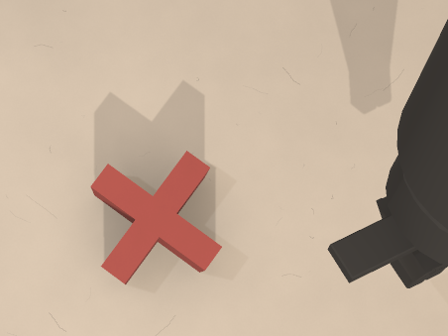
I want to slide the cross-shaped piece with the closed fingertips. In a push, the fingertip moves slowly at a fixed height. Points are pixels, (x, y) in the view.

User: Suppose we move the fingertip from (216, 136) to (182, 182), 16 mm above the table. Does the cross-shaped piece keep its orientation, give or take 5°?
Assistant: Yes
